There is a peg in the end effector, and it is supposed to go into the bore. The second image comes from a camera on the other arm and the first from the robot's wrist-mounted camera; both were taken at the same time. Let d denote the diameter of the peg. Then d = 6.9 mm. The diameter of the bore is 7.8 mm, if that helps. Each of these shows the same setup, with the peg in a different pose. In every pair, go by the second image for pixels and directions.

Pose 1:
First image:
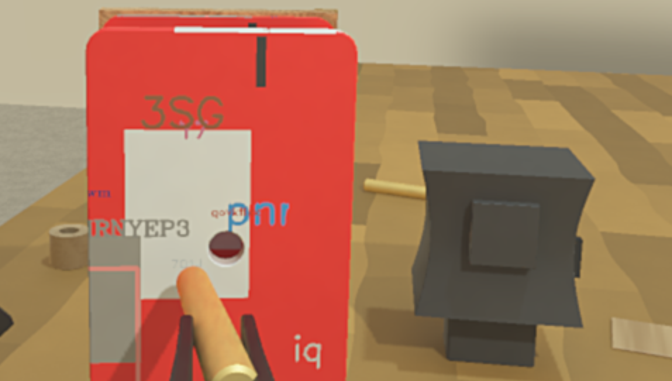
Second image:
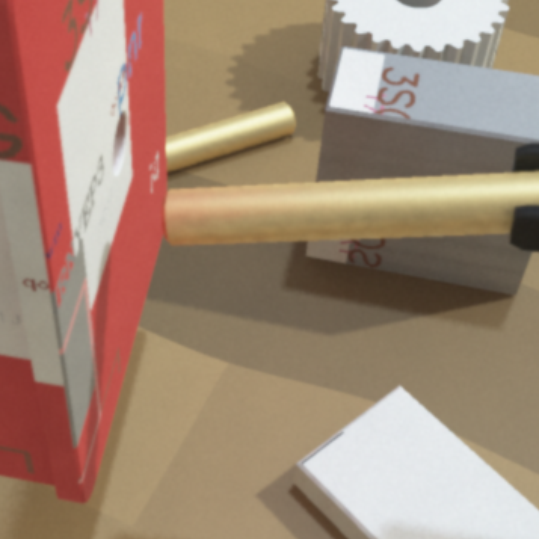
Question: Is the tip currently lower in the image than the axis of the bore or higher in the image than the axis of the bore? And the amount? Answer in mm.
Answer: Lower, 8 mm
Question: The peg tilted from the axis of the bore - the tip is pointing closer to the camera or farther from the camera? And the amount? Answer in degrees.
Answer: Farther, 4°
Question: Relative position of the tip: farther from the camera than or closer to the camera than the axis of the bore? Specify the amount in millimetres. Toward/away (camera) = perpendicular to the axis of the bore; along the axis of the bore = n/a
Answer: Closer, 1 mm
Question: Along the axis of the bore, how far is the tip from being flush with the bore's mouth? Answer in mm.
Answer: 7 mm

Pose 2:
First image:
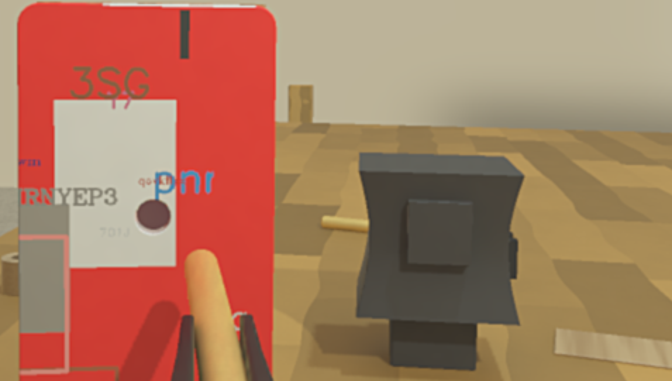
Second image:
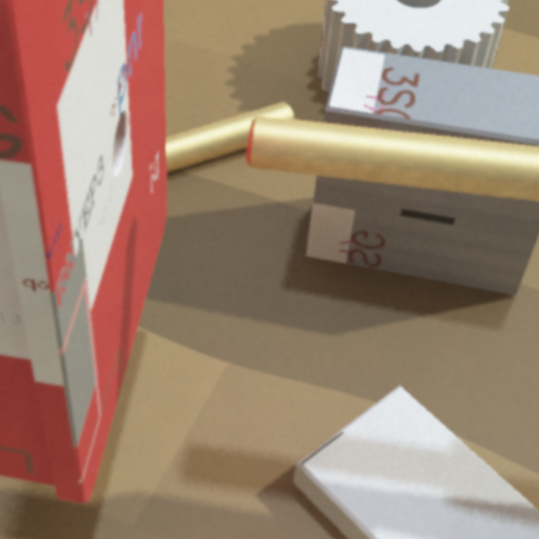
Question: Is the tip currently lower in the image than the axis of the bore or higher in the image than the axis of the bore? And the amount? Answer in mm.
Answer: Higher, 2 mm
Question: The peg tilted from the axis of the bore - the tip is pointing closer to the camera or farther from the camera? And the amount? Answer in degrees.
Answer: Closer, 1°
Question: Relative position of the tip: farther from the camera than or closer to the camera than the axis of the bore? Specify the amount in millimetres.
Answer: Farther, 12 mm
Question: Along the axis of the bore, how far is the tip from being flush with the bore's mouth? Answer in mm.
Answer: 15 mm

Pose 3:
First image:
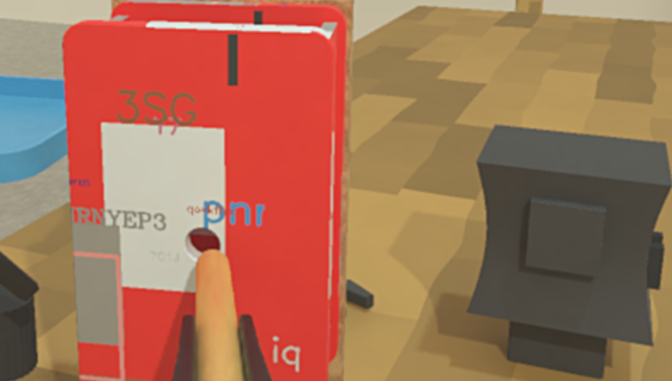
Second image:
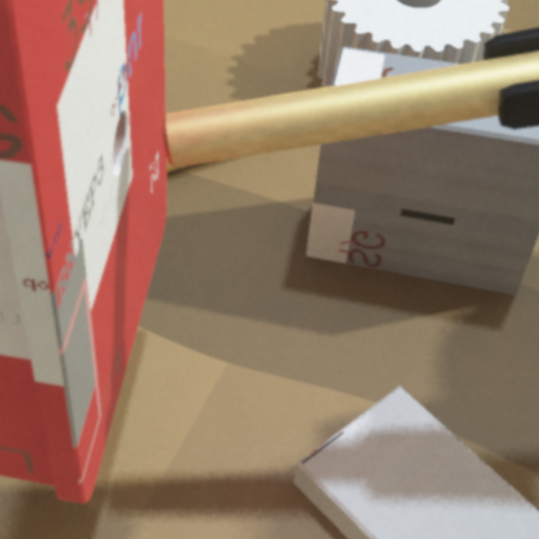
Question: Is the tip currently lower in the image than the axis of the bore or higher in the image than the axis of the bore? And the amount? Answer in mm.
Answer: Higher, 1 mm
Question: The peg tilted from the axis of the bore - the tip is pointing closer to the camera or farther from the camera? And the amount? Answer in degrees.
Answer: Closer, 3°
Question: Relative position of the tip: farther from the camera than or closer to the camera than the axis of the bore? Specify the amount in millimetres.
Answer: Farther, 4 mm
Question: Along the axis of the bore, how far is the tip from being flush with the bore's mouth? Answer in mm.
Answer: 5 mm
